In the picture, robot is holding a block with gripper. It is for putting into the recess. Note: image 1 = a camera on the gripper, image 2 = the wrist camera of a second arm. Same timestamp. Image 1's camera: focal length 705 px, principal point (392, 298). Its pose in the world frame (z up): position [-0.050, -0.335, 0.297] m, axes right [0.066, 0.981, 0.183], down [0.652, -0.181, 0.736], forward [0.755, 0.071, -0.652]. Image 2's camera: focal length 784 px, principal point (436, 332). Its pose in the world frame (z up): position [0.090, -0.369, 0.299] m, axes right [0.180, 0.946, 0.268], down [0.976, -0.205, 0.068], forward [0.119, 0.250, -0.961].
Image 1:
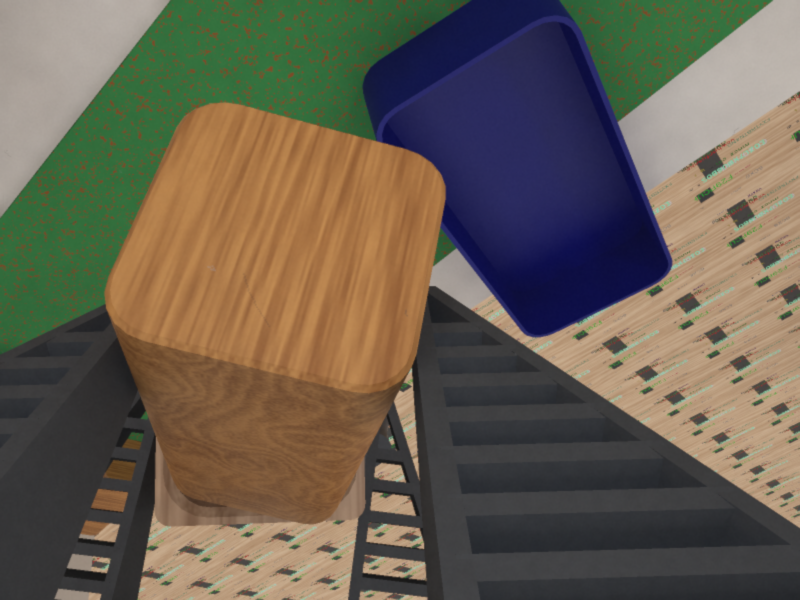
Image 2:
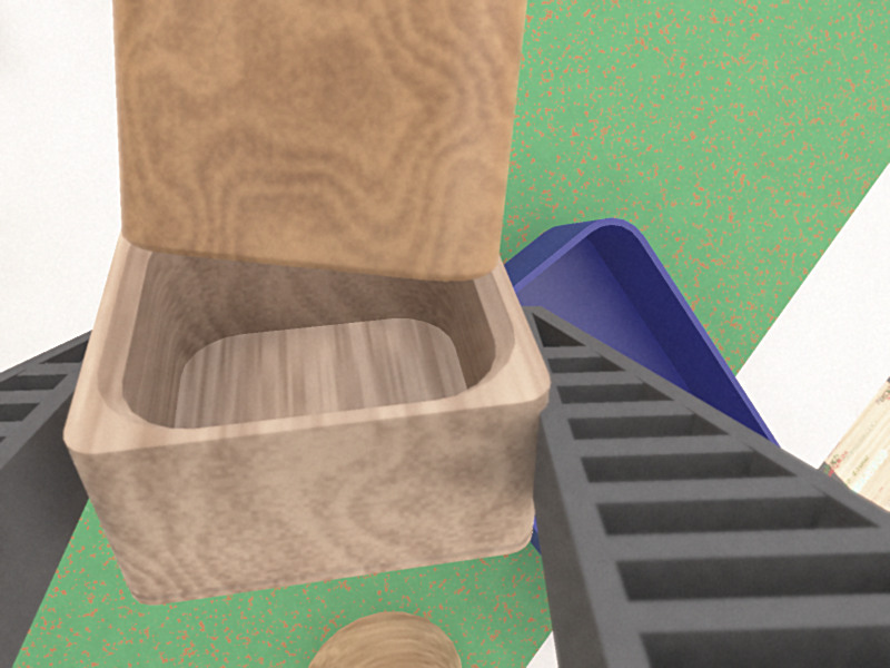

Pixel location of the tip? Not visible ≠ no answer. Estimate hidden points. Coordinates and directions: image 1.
(271, 430)

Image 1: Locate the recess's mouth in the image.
(260, 417)

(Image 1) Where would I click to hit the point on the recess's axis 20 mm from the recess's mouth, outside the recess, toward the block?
(247, 419)

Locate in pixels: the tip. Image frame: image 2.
(334, 231)

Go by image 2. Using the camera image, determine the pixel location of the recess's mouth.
(308, 284)

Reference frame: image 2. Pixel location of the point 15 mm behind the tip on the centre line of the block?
(340, 92)

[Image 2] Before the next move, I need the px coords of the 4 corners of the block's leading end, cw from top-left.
(107, 247), (230, 194), (491, 219), (488, 286)

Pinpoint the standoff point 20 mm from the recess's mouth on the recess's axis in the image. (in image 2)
(287, 129)

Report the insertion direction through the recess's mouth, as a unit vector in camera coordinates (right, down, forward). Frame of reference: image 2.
[0.00, 0.78, 0.63]

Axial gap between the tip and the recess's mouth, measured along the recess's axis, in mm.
8.8 mm

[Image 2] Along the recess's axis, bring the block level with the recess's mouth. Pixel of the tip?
(340, 294)

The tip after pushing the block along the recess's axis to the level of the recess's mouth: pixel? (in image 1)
(276, 428)

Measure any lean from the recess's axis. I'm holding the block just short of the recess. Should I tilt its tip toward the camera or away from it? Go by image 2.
Away from the camera.

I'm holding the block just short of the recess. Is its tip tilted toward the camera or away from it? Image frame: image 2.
Toward the camera.

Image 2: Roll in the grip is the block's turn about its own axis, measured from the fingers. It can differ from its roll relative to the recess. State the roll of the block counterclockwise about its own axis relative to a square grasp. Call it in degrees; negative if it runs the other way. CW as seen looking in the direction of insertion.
-12.3

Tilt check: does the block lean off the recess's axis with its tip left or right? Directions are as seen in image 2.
left

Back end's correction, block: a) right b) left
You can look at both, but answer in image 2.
b

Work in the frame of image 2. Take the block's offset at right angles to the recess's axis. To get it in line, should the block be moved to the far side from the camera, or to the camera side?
To the far side from the camera, 2.9 mm.

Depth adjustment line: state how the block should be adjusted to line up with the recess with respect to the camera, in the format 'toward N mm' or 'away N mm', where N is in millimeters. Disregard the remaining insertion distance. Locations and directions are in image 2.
away 2.9 mm

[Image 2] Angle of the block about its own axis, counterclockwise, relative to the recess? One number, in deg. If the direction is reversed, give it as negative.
-14.6

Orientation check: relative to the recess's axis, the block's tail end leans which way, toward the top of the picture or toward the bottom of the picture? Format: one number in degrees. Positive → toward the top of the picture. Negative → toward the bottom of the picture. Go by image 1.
+19.7

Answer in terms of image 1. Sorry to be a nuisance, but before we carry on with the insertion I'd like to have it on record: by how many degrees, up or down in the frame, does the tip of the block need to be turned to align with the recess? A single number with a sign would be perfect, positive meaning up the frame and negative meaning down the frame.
+19.7°
